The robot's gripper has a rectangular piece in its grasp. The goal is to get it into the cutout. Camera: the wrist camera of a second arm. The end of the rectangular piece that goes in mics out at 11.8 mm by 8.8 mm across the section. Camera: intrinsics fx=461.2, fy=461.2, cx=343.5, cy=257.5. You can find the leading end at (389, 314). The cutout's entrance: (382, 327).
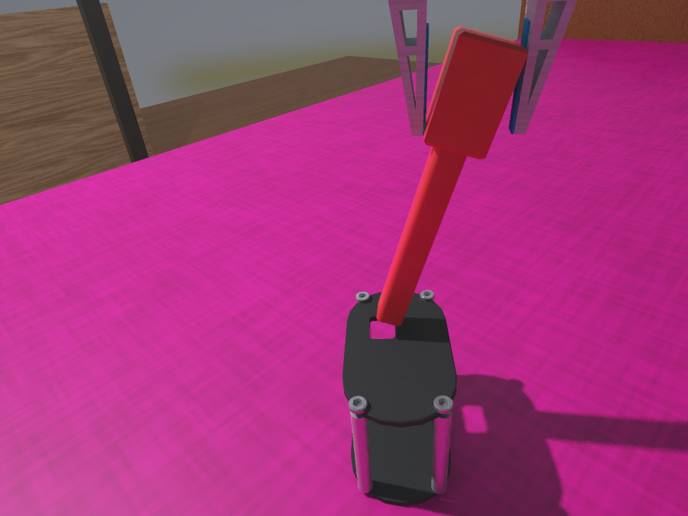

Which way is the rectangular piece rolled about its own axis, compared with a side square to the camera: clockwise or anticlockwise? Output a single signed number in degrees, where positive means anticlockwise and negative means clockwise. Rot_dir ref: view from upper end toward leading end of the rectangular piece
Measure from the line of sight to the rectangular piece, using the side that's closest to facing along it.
+9

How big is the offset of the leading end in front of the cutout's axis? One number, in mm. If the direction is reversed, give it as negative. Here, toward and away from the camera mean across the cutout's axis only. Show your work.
Leading end at (389, 314), cutout at (382, 327)
Gap along the axis ≈ 5.8 mm
Pushed straight in, it lands at (389, 327)
Its miss has a component of 0.1 px toward the viewer
Scale that way ≈ 1.88 px/mm
Offset = 0.1 / 1.88 = 0.1 mm
So: +0.1

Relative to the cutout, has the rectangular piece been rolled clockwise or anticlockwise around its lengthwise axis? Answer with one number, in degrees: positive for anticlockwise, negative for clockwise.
-5

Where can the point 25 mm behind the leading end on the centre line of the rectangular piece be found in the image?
(410, 255)

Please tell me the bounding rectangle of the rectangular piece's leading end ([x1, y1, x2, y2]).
[377, 302, 400, 326]

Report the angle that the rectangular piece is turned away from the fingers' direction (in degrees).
17°

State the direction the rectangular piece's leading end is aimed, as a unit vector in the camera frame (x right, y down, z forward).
[-0.22, 0.82, 0.53]

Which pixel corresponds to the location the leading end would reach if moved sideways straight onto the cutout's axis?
(381, 314)

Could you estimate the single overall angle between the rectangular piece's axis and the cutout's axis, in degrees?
17°
